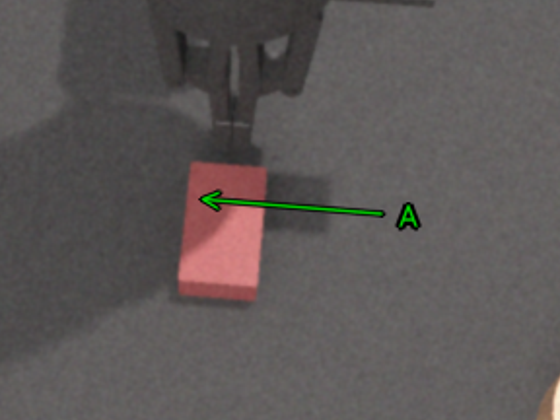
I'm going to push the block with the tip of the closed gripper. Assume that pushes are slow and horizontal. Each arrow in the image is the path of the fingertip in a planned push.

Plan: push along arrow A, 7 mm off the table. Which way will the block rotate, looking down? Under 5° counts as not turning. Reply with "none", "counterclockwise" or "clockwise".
counterclockwise
